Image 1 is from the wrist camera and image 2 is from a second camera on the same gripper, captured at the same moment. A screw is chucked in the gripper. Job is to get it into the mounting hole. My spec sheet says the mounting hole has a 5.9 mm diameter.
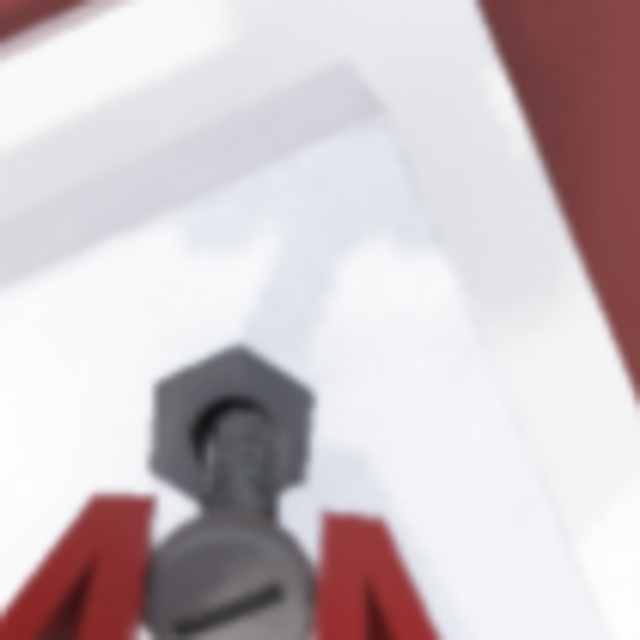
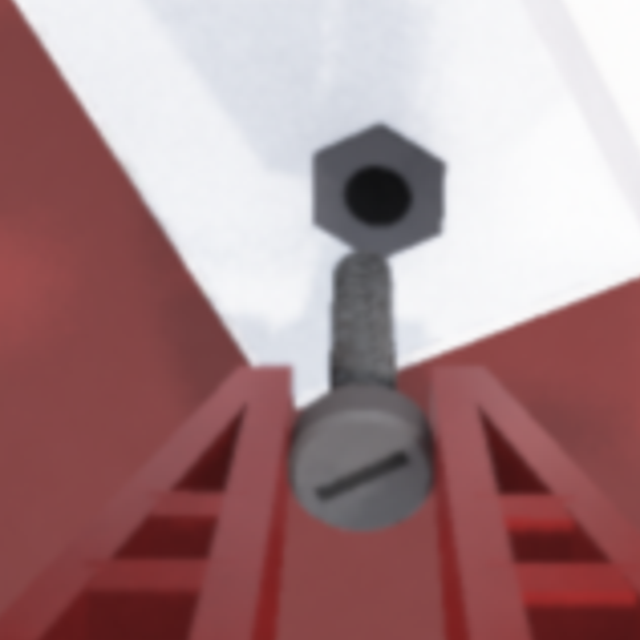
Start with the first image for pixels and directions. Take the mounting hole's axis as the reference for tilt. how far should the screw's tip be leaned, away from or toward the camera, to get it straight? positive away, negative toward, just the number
-3°
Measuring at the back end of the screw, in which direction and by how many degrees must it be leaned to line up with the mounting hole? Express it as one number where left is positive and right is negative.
-8°
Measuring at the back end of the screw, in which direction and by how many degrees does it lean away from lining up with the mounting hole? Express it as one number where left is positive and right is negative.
+8°
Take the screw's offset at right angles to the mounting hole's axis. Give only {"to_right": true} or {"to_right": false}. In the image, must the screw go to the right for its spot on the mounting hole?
{"to_right": false}
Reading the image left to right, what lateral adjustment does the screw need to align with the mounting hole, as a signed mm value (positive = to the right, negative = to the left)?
-0.8 mm
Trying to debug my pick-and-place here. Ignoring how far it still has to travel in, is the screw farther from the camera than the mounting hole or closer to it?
Closer
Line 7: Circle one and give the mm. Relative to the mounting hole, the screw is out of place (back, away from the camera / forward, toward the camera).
Forward, toward the camera, 2.5 mm
